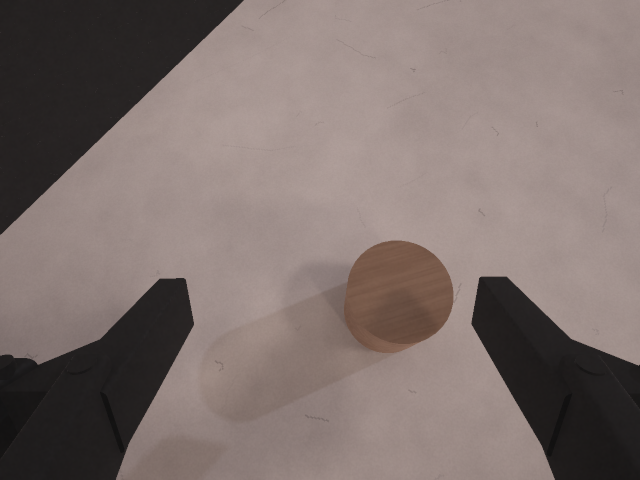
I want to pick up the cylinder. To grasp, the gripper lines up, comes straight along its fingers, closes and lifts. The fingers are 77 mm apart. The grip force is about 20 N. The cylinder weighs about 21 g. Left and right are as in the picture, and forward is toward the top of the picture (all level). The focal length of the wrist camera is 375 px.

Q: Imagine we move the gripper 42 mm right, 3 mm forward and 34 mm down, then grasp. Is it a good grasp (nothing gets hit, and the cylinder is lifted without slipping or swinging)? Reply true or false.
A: true

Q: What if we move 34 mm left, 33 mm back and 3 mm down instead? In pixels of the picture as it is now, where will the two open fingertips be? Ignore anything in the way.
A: [41, 435] and [348, 437]

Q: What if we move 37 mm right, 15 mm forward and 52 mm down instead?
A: [327, 291] and [515, 291]

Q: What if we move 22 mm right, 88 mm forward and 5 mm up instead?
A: [279, 44] and [506, 39]

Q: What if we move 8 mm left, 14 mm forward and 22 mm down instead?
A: [196, 274] and [422, 273]

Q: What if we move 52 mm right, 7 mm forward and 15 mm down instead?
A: [373, 290] and [624, 289]

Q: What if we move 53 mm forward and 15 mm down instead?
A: [223, 166] and [437, 163]
